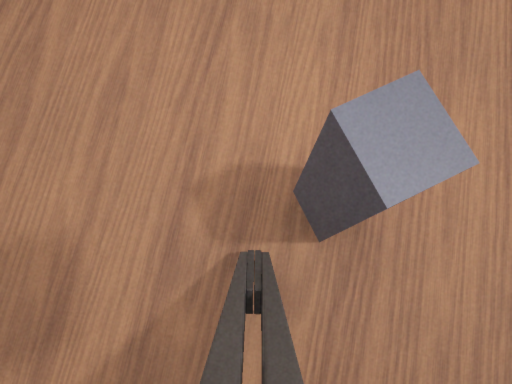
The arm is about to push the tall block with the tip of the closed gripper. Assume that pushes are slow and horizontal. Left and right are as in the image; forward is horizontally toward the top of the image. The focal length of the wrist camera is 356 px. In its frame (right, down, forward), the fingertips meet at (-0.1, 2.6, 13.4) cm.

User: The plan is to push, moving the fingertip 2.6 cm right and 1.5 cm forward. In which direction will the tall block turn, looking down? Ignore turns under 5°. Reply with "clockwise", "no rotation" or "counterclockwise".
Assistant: counterclockwise

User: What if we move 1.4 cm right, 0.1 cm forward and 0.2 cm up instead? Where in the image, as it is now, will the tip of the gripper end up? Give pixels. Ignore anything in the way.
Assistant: (292, 257)

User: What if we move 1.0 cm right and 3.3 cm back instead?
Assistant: (282, 355)

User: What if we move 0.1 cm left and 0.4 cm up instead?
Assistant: (251, 260)

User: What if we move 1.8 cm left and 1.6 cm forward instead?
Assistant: (207, 219)

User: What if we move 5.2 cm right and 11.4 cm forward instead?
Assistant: (371, 3)
